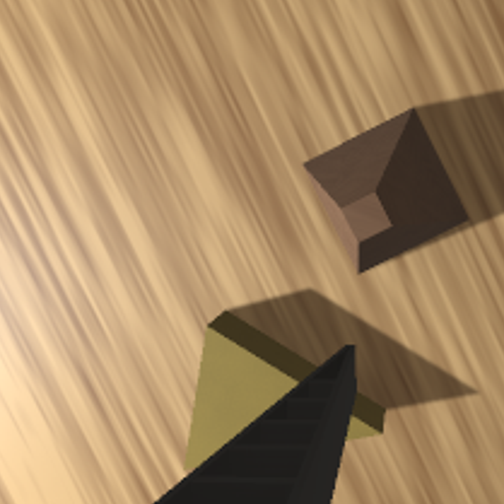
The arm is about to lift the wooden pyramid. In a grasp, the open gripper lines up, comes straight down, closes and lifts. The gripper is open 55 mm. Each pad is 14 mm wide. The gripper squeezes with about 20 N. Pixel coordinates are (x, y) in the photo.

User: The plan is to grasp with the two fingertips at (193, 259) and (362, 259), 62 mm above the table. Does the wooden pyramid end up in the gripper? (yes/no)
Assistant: no
